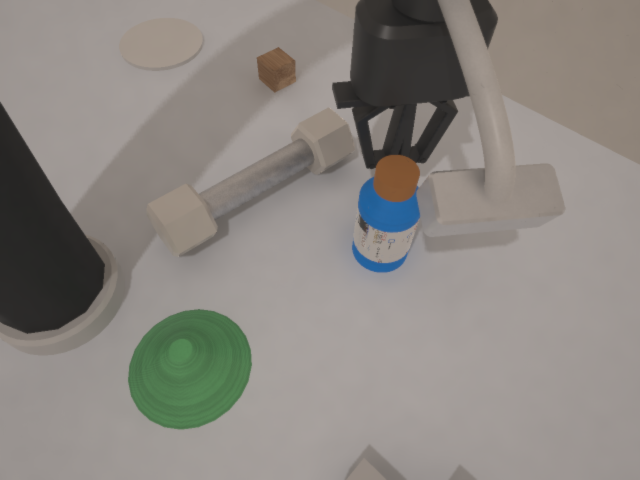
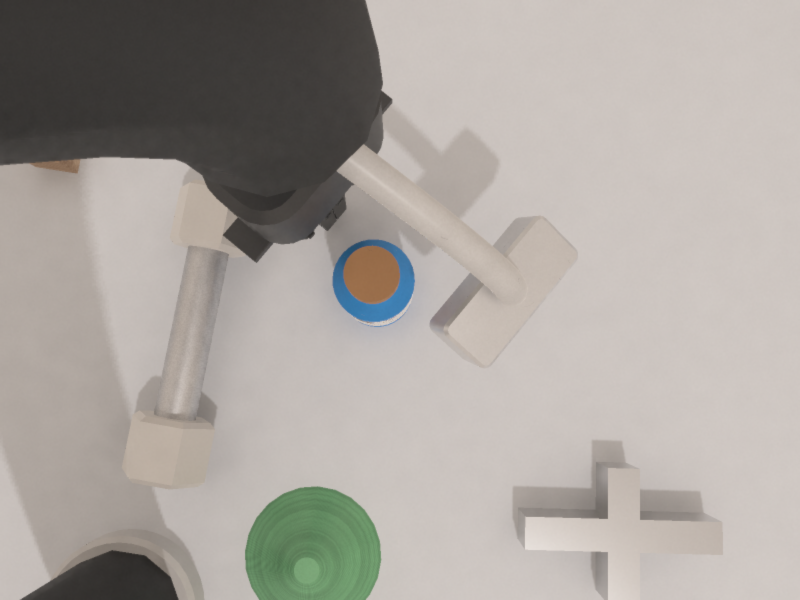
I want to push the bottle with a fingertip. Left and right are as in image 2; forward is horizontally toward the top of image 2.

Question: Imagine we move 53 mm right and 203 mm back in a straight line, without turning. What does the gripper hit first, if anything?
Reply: The bottle
